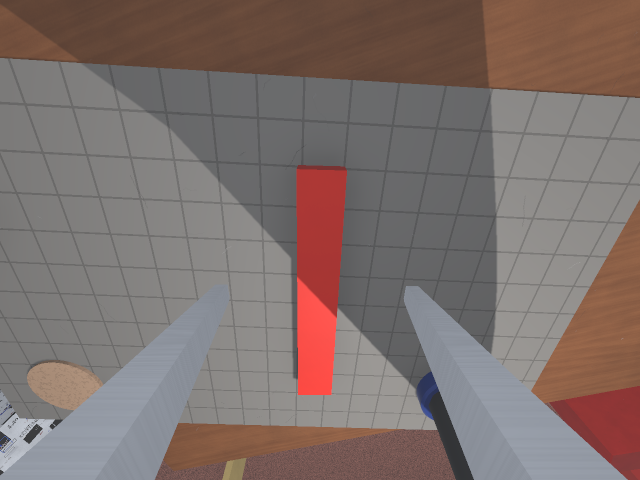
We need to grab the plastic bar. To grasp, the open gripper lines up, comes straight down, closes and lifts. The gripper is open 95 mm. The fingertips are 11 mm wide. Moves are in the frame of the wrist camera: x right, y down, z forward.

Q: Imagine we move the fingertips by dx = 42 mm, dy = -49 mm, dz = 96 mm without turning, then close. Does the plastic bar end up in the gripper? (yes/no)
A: no

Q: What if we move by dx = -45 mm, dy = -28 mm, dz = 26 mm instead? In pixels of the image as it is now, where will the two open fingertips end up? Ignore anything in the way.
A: [172, 238] and [321, 239]

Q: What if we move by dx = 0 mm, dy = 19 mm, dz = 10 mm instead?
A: [235, 321] and [399, 322]
